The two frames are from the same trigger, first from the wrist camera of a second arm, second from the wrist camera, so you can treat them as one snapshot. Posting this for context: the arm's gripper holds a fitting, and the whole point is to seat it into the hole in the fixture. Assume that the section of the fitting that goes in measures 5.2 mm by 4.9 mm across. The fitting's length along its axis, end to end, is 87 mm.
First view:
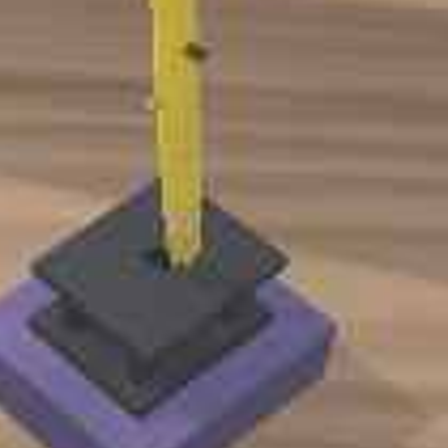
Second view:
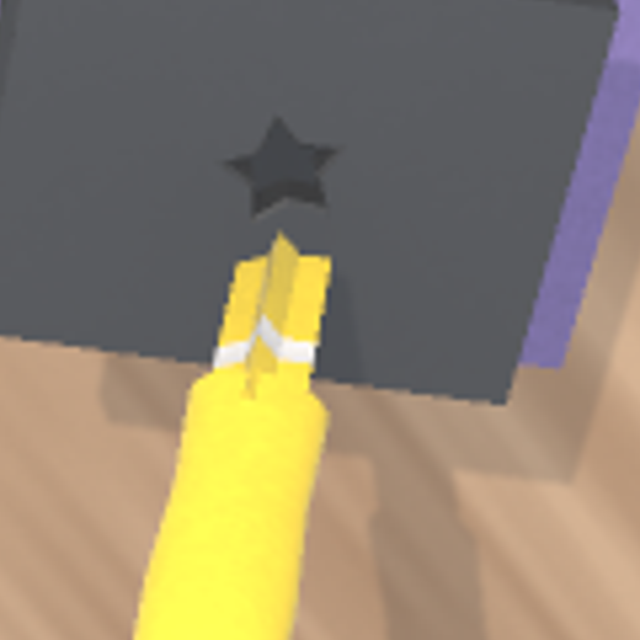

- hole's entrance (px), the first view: [159, 258]
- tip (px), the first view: [183, 254]
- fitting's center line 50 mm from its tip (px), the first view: [176, 40]
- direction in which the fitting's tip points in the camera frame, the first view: [0.16, 0.52, 0.84]
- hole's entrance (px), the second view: [284, 173]
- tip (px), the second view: [286, 273]
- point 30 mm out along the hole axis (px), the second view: [327, 501]
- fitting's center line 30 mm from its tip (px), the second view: [220, 596]
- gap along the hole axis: 3.8 mm
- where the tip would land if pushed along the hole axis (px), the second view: [281, 236]
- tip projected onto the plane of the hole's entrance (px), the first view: [180, 270]

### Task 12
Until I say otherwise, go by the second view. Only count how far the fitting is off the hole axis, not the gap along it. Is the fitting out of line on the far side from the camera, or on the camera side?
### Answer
On the far side from the camera, 4.0 mm.

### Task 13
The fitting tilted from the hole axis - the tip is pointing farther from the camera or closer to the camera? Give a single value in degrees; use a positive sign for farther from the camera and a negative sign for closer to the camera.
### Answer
4

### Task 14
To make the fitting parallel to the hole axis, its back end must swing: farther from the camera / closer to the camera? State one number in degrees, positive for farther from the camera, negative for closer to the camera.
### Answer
4
